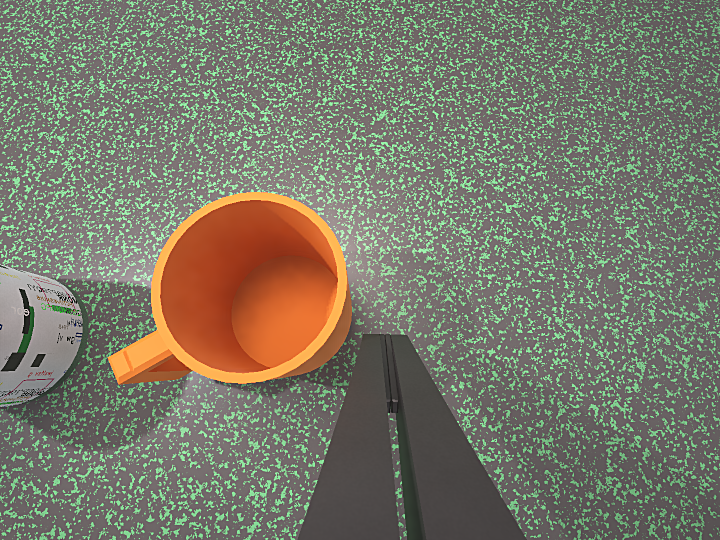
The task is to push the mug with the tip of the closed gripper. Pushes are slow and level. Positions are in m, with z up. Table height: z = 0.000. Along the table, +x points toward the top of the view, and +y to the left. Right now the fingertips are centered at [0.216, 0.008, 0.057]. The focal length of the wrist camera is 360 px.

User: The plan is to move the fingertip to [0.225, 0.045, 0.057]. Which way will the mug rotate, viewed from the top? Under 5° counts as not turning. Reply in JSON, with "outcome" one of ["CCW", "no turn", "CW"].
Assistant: {"outcome": "no turn"}

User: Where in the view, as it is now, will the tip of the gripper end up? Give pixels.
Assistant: [301, 317]

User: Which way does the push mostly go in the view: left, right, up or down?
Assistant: left

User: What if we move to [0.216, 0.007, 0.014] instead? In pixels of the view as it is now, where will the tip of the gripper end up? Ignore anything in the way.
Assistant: [382, 344]

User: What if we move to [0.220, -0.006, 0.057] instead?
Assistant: [418, 327]

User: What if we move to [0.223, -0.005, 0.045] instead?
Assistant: [412, 324]

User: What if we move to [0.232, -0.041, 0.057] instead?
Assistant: [495, 302]

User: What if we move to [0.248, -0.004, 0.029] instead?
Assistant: [403, 280]

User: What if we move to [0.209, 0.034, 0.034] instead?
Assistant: [330, 355]

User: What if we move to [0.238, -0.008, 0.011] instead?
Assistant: [407, 304]

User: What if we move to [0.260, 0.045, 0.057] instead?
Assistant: [302, 242]
